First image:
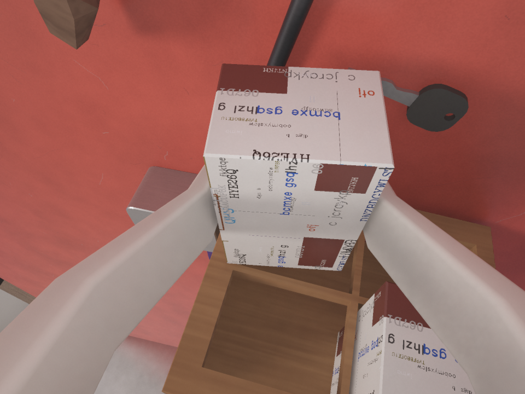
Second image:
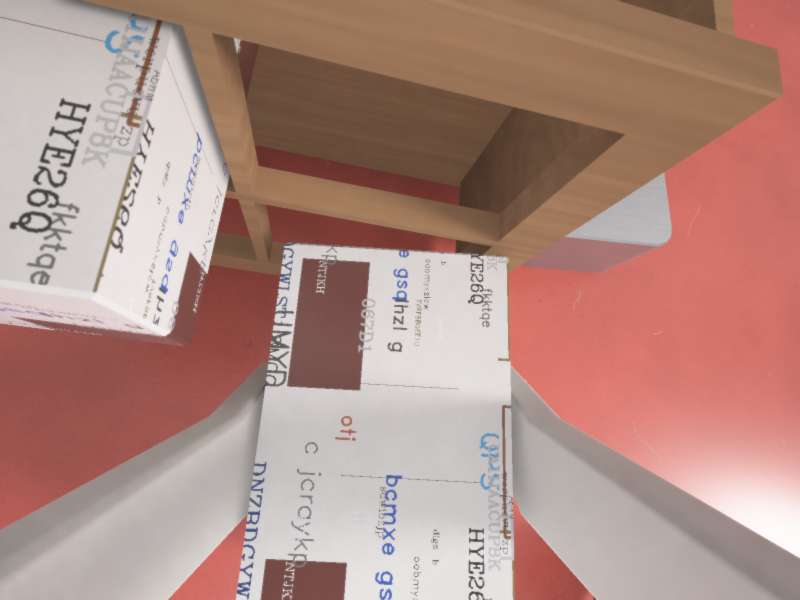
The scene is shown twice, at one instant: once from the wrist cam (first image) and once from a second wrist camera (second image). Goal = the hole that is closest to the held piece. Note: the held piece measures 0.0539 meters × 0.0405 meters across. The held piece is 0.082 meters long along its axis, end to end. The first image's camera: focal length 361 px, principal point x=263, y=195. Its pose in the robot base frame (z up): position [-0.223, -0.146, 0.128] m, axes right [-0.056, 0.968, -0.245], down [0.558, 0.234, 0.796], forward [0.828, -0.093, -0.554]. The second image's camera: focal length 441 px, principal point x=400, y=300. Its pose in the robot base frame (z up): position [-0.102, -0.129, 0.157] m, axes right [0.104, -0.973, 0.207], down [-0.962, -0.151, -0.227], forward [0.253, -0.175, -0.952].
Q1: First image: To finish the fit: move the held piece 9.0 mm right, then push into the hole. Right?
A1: No. Swing the held piece's tail end 2 degrees right and 3 degrees away from the camera, pivoting on its tip. Roll it 10 degrees clockwise, as seen from its tail end. Then make that move, and slide it straight in.
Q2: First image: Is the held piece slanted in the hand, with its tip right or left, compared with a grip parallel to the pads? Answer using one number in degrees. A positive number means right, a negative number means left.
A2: -3
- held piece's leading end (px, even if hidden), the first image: x=285, y=229
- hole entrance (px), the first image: x=301, y=238
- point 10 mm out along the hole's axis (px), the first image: x=304, y=229
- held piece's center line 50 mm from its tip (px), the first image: x=292, y=170
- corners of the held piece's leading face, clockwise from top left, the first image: x=237, y=193, x=336, y=199, x=339, y=270, x=228, y=262
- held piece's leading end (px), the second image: x=395, y=276
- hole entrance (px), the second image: x=366, y=255
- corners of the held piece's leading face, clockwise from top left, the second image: x=288, y=242, x=504, y=255, x=473, y=301, x=313, y=291
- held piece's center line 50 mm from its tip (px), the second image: x=384, y=462
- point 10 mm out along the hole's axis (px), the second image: x=362, y=289
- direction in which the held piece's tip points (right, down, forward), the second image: [0.05, -0.96, 0.29]
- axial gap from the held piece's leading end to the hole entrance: 4.5 mm
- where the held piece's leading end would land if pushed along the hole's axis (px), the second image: x=396, y=261
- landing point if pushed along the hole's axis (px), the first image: x=284, y=233
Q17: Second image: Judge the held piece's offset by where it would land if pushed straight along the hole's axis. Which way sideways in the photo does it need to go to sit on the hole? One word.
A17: left
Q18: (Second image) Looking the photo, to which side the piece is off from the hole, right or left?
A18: Right
